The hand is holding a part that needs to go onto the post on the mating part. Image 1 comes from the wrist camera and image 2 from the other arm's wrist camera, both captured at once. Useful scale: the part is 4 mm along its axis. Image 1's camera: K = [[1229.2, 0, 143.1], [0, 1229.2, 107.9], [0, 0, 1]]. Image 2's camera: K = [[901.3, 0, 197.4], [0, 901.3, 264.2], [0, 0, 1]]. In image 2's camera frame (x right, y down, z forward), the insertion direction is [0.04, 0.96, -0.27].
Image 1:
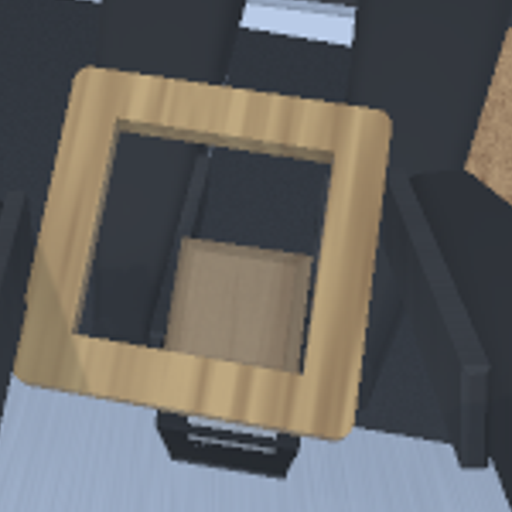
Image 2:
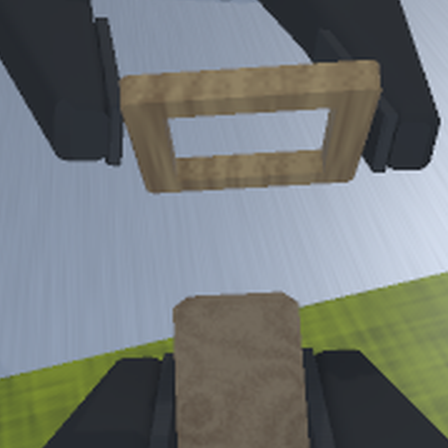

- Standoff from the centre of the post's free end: 2.38 cm
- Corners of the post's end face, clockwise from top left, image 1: (194, 250), (295, 265), (282, 366), (178, 350)
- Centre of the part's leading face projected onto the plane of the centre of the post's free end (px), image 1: (210, 297)

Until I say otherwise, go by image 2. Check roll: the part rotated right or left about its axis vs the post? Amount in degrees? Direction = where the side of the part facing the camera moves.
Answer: 1 degree left
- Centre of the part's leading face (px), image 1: (206, 250)

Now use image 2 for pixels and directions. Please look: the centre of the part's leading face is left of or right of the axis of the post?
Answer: Right
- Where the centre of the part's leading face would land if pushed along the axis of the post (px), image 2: (259, 302)

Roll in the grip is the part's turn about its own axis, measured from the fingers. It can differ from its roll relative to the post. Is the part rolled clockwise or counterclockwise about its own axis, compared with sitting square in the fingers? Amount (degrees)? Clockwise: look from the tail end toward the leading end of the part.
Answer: 13 degrees clockwise

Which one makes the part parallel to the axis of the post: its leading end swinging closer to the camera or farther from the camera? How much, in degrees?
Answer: 0 degrees
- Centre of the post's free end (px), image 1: (237, 307)
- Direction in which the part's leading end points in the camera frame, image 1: [0.07, 0.35, 0.93]
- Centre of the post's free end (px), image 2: (234, 304)
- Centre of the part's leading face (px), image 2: (249, 147)
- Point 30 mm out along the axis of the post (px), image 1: (238, 247)
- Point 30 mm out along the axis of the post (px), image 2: (224, 113)
